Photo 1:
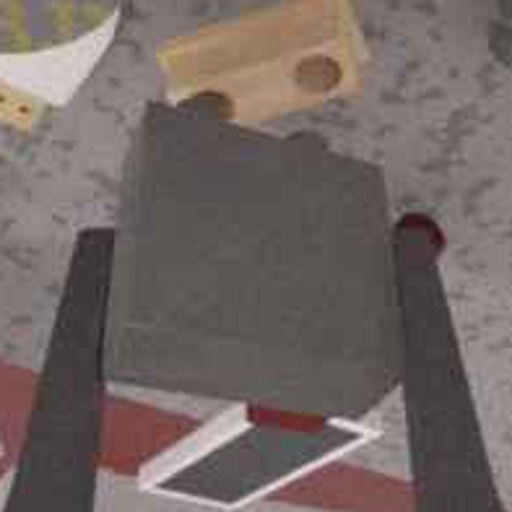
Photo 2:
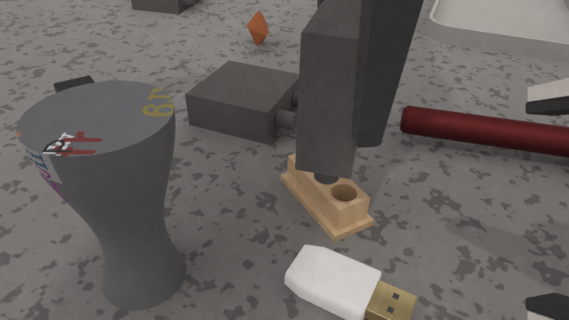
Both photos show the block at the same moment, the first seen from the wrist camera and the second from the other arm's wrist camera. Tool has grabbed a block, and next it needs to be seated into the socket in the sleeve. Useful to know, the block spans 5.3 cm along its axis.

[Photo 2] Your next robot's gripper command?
Roll the block 44° counterclockwise, as seen from its back end. Shift the block 1.2 mm left and 2.0 mm away from the camera. Then guide it straight in.
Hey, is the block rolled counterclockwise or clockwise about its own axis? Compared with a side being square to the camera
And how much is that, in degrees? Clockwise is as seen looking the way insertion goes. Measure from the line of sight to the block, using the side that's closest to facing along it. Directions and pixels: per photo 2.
6° clockwise
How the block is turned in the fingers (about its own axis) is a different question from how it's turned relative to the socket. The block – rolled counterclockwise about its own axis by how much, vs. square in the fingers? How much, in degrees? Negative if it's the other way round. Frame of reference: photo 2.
-22
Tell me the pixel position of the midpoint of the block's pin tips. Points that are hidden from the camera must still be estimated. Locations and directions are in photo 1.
(252, 128)
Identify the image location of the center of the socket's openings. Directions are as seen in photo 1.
(263, 91)
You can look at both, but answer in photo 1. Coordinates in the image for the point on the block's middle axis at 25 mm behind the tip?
(253, 232)
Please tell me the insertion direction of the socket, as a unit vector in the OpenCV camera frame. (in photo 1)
[-0.02, -0.82, 0.57]
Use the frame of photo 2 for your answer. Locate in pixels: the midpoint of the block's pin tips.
(331, 159)
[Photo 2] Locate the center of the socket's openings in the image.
(326, 175)
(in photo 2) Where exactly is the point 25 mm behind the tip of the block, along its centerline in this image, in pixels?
(338, 97)
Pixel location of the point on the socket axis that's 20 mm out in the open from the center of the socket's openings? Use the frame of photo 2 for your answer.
(331, 131)
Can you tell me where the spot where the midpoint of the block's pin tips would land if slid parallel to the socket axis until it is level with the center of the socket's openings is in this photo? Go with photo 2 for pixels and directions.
(329, 179)
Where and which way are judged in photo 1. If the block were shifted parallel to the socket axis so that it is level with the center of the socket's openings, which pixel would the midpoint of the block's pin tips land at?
(251, 94)
